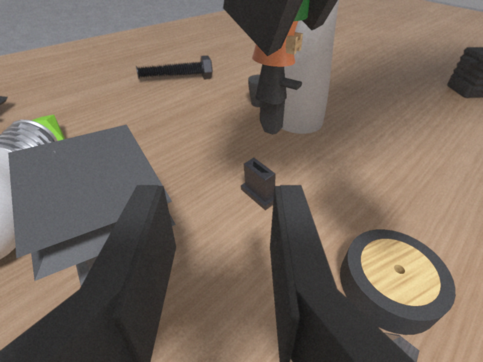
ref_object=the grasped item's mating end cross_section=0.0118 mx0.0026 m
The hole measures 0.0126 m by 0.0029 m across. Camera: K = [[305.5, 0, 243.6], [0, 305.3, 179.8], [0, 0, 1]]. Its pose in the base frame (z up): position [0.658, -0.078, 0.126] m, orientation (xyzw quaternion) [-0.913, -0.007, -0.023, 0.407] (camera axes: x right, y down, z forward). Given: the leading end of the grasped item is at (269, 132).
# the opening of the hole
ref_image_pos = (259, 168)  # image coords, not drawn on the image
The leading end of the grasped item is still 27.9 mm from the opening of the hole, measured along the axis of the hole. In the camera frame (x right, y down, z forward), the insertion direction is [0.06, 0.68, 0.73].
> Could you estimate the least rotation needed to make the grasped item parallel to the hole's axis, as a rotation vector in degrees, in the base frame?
[6, -3, 0]

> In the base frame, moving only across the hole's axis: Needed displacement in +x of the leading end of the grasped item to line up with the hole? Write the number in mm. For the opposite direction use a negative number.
-4.9

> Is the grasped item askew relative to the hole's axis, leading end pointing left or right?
left

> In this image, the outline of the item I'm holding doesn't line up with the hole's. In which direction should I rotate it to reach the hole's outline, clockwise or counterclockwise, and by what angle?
Clockwise, 17.0°.

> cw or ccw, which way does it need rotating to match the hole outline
cw

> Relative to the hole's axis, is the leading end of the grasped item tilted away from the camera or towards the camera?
towards

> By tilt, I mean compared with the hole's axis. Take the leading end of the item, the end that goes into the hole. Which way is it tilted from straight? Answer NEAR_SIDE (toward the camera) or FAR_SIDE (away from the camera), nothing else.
NEAR_SIDE

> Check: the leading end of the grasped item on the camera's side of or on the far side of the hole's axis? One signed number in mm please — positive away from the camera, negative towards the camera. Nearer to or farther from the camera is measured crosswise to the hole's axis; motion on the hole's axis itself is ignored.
-5.3

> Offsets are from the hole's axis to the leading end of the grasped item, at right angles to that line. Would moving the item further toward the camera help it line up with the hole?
No

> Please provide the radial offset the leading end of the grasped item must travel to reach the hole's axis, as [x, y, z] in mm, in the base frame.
[-4.9, 5.5, 0.0]

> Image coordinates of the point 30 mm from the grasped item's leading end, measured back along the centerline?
(272, 66)

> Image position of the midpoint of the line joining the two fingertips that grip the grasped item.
(275, 16)

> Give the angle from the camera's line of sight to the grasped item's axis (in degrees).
58.1°

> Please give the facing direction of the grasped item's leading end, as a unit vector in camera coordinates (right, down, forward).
[0.00, 0.76, 0.66]

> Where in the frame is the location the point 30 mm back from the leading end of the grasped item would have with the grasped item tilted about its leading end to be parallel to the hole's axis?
(268, 69)

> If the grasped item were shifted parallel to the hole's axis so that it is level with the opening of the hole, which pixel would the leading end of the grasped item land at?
(269, 175)
